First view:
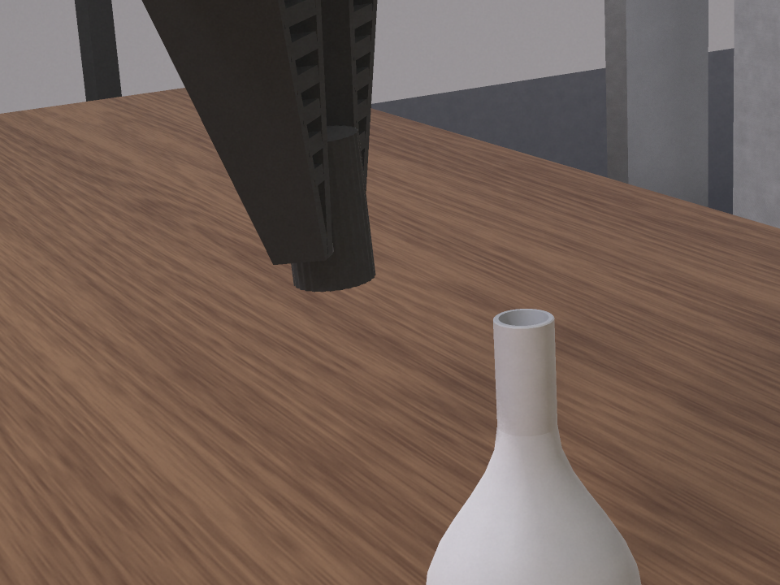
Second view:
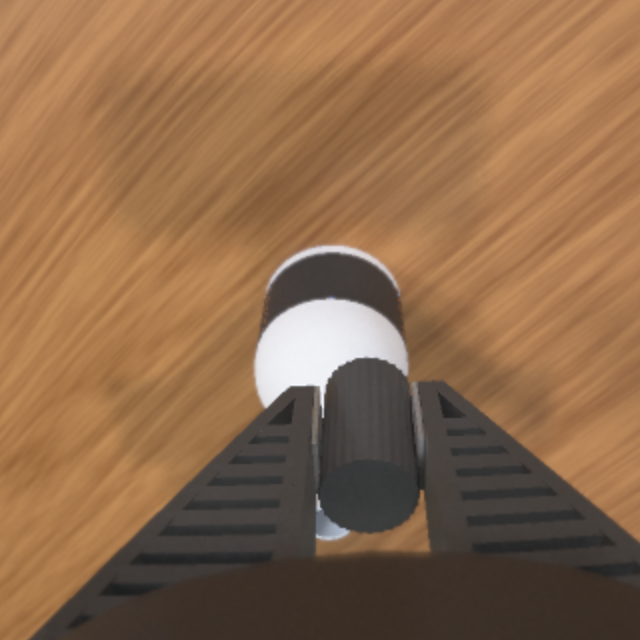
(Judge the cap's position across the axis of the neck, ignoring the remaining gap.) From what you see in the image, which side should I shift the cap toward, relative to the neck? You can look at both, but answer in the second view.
The left
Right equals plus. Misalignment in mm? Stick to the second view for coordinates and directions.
7.6 mm
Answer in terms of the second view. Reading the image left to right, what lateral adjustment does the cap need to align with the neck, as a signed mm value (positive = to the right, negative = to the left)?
-7.6 mm
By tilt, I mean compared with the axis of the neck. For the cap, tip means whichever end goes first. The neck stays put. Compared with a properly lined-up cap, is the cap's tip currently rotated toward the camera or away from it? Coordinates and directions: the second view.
The tip is rotated 2.9° away from the camera.
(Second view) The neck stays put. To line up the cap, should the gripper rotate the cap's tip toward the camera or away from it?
Rotate the tip 2.9° toward the camera.
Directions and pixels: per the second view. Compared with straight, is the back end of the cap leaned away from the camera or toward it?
Toward the camera
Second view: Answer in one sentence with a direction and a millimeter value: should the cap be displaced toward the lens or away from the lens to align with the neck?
It should be displaced 36.8 mm away from the lens.
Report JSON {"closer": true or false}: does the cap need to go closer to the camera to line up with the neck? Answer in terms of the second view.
{"closer": false}
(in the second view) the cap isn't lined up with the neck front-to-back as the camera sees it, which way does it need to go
back, away from the camera
